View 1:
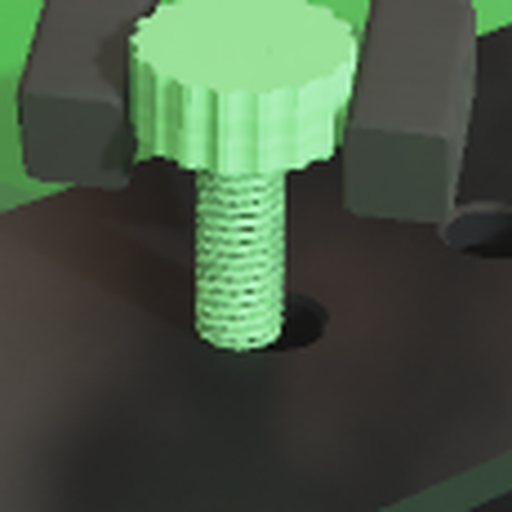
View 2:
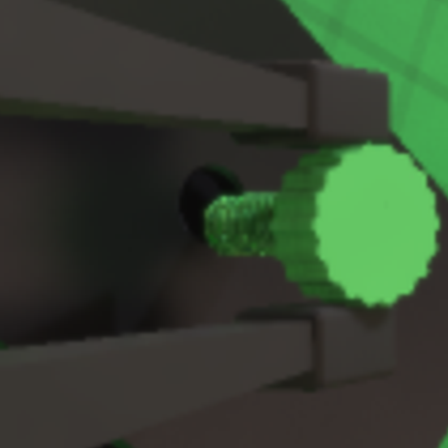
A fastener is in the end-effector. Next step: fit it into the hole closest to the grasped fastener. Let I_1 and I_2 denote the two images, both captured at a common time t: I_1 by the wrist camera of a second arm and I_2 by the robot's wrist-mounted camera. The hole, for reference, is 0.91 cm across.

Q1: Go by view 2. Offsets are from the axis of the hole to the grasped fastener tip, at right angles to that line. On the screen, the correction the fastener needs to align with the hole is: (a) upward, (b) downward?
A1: (a) upward
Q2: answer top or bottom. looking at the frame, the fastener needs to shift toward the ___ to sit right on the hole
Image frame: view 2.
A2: top
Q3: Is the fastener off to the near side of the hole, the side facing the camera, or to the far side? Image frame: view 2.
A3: far
